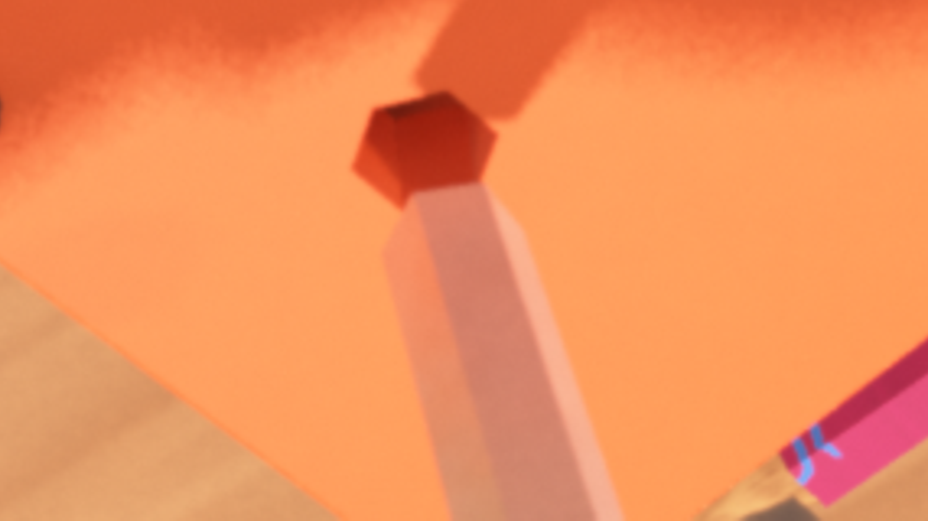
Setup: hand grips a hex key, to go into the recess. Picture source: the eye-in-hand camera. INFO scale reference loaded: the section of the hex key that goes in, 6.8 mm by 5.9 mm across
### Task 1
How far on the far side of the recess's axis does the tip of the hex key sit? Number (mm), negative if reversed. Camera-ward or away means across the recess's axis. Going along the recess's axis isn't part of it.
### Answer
-1.0

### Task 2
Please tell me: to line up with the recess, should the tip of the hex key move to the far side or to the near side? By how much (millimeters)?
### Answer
far side, 1.0 mm

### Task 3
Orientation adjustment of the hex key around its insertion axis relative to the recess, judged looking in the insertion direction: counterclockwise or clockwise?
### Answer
counterclockwise

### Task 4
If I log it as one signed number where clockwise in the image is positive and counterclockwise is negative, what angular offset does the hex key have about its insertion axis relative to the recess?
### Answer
10°

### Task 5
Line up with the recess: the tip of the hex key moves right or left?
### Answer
left

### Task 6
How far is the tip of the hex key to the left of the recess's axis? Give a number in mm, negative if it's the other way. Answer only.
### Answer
-0.8

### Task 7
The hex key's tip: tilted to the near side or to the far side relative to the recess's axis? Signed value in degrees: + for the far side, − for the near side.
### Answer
4

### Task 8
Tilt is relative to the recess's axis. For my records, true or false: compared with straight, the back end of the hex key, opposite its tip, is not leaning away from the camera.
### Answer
True

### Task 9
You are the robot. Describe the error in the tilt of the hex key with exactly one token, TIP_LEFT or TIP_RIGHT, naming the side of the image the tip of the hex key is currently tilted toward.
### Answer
TIP_LEFT

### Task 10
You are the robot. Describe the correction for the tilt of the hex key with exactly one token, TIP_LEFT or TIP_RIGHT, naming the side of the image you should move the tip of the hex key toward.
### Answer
TIP_RIGHT
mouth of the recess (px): (424, 151)
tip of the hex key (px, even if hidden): (450, 237)
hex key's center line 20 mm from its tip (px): (532, 506)
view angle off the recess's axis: 36°
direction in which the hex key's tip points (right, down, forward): [-0.22, -0.34, 0.91]
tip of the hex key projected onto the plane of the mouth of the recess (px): (439, 132)
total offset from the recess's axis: 1.3 mm
